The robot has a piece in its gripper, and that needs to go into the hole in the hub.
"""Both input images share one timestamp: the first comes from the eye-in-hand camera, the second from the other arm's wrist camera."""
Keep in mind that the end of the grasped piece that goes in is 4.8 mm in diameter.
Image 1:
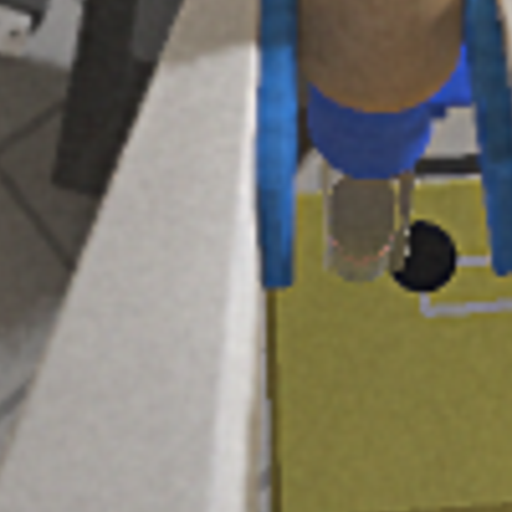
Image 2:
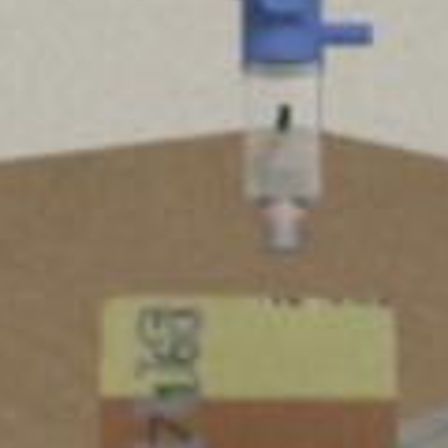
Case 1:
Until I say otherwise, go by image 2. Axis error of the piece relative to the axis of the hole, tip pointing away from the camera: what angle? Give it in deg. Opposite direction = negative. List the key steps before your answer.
Tip at (282, 251)
20 mm back along its center line: (282, 64)
If it were straight, that would be at (281, 68)
The difference has a component of 4.6 px nearer to the camera
At about 2.96 px/mm, that's 4.6 / 2.96 = 1.6 mm
Its back end leans asin(1.6 / 20) = 5° that way, so its tip points further from the camera
Answer: 5
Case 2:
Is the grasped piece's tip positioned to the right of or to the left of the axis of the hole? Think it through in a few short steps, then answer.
Tip at (282, 251), hole at (312, 316)
Gap along the axis ≈ 7.4 mm
Pushed straight in, it lands at (282, 323)
Its miss has a component of 30.6 px to the left
Scale that way ≈ 10.01 px/mm
Offset = 30.6 / 10.01 = 3.1 mm
Answer: Left
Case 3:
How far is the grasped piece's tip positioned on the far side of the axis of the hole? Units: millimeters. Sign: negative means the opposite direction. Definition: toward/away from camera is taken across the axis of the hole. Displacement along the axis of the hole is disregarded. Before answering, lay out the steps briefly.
Image 2: tip at (282, 251), hole at (312, 316)
Image 1: tip at (359, 253), hole at (421, 256)
Let g be the gap along the axis, d the offset away from image 2's camera, and s the offset to the right in image 2
s ≈ -3.1 mm
In image 2 it looks 6.7 mm out along the axis: 0.99 g - 0.14 d = 6.7
In image 1 it looks -4.8 mm across the axis (right is positive): -1.0 d - 0.02 s = -4.8
Solving: g = 7.5 mm, d = 4.9 mm
Answer: 4.9
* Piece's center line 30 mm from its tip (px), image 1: (377, 35)
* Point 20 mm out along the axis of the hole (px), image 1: (417, 127)
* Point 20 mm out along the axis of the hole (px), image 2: (310, 121)
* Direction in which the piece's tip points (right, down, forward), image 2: [-0.01, 0.97, -0.24]
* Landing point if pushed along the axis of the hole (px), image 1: (362, 297)
